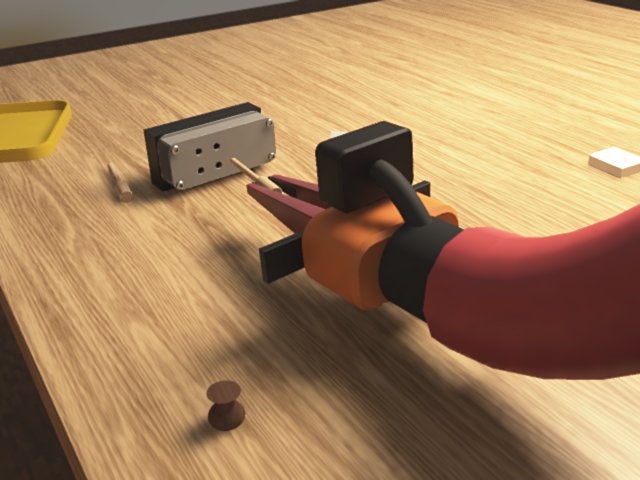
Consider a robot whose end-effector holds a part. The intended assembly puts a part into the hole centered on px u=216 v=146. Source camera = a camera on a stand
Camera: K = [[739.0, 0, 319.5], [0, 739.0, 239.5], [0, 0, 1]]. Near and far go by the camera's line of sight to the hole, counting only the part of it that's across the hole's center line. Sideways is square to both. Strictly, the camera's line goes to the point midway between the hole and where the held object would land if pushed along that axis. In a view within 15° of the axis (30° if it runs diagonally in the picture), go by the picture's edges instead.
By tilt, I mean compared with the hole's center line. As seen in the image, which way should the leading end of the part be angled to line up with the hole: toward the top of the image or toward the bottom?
bottom

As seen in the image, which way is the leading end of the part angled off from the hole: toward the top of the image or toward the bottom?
top

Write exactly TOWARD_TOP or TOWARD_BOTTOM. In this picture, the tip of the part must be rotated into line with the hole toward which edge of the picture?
TOWARD_BOTTOM

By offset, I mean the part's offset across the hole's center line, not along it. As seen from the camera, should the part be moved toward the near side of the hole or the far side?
far

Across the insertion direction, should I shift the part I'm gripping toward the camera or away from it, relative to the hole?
I should shift it away from the camera.

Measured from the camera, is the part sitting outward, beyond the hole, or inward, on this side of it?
Inward

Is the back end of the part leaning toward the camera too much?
Yes

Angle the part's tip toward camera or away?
toward

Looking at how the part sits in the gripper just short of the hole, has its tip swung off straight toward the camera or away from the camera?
Its tip has swung 5° away from the camera.
